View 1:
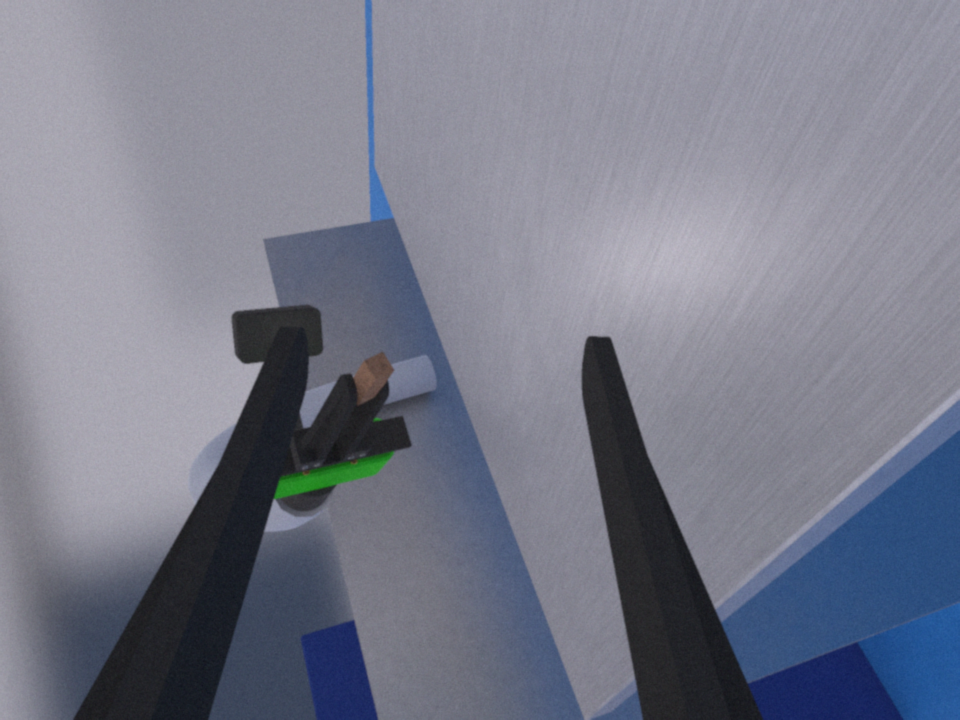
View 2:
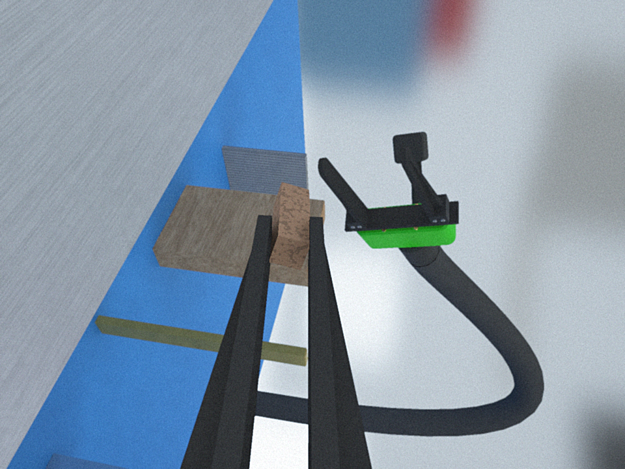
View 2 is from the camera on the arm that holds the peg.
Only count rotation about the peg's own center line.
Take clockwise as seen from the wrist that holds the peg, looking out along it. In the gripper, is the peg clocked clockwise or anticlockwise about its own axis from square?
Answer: clockwise
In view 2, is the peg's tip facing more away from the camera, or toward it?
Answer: away
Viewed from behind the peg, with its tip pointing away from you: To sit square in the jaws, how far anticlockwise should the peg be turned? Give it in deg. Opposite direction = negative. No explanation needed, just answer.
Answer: 16
